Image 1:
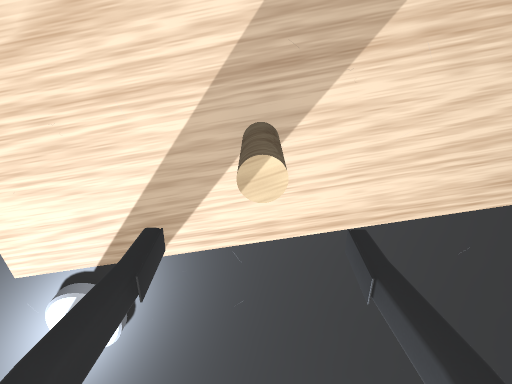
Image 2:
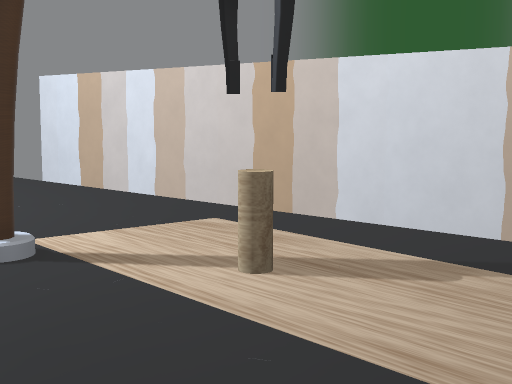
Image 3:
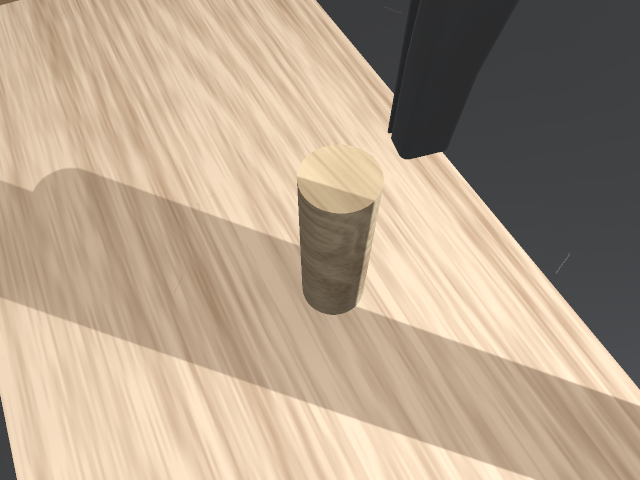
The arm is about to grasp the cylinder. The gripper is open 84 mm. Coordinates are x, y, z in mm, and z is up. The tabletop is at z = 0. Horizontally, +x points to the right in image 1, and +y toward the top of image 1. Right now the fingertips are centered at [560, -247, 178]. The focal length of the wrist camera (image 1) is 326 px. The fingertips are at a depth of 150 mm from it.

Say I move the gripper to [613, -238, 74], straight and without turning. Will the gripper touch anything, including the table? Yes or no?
Yes

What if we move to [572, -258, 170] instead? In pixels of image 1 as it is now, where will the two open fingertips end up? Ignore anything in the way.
[195, 248] and [363, 250]

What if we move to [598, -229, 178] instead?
[246, 204] and [437, 206]

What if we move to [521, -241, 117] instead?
[126, 177] and [260, 179]

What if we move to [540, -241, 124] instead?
[153, 182] and [292, 183]

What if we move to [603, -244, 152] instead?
[256, 208] and [414, 209]

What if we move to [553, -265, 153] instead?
[166, 241] and [318, 243]

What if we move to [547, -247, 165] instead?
[144, 224] and [313, 226]
